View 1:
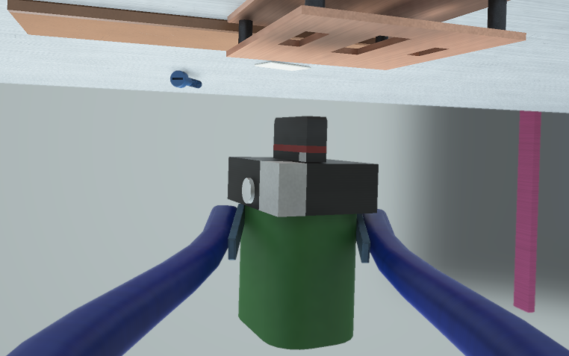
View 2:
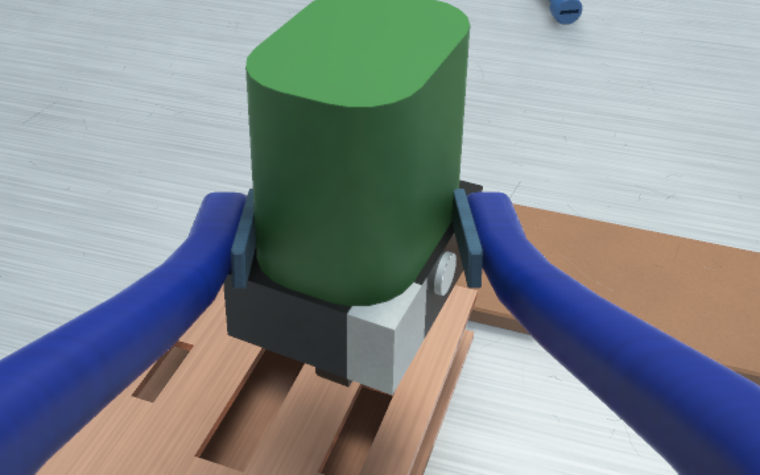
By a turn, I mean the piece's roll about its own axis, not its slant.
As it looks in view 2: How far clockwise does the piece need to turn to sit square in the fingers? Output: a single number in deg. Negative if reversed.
-25.3
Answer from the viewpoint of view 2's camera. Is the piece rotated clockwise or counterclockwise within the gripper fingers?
clockwise
